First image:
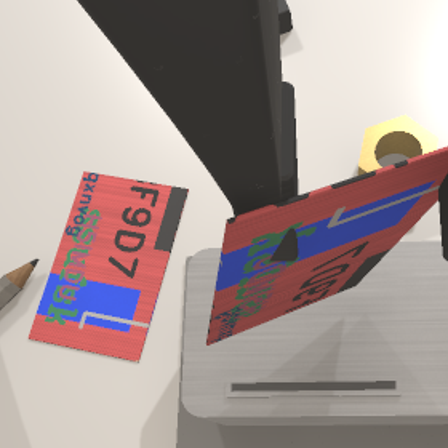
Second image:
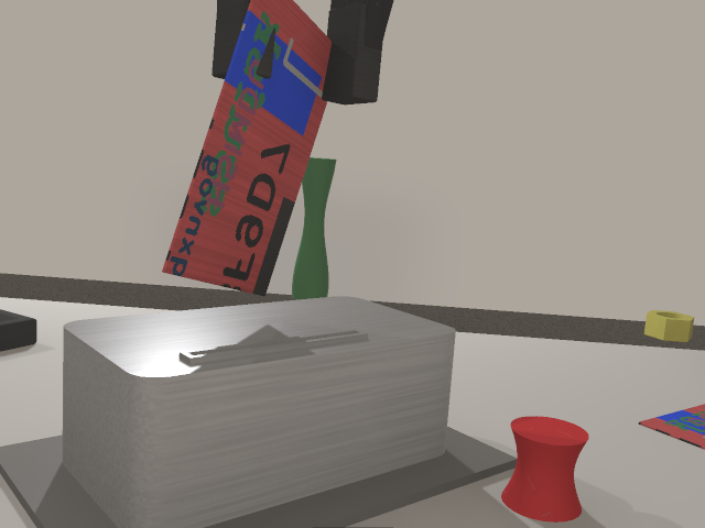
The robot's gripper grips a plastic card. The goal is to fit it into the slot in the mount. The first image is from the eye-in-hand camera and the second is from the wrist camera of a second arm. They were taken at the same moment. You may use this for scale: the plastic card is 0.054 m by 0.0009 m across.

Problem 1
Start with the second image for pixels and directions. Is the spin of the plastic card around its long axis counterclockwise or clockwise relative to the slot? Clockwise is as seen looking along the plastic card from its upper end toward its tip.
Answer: Counterclockwise
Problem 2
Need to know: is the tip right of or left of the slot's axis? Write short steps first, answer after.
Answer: Tip at [219, 285], slot at [281, 341]
Gap along the axis ≈ 12.7 mm
Pushed straight in, it lands at [217, 327]
Its miss has a component of 64.3 px left
Scale that way ≈ 3.46 px/mm
Offset = 64.3 / 3.46 = 18.6 mm
Answer: Left
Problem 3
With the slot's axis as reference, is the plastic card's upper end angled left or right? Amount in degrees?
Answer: Right, 15°
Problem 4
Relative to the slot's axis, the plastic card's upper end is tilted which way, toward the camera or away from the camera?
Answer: Away
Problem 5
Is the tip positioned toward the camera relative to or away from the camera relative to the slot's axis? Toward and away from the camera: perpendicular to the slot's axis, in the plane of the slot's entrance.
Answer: Away
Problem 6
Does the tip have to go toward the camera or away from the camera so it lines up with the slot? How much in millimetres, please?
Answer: Toward, 14.5 mm
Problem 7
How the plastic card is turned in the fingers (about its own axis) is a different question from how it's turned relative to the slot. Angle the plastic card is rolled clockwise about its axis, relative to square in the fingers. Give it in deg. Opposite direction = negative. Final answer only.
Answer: -26
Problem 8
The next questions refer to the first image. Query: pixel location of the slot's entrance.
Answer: [312, 386]
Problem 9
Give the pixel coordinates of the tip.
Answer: [284, 313]
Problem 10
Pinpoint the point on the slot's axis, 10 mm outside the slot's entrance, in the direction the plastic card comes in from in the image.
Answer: [310, 381]
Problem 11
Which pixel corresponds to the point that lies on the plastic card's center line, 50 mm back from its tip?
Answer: [323, 254]
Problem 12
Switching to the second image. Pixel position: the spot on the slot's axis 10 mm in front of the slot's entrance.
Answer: [283, 307]
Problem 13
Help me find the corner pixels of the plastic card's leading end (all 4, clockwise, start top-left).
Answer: [164, 272], [260, 295], [263, 296], [167, 273]
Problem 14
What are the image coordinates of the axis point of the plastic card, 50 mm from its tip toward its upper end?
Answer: [270, 127]
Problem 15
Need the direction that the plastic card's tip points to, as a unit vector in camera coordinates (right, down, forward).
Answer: [-0.30, 0.95, -0.05]
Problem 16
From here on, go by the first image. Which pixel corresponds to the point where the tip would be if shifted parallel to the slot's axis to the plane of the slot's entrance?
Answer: [288, 323]
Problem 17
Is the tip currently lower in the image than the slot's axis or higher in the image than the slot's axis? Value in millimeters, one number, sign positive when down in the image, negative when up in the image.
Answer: -22.1
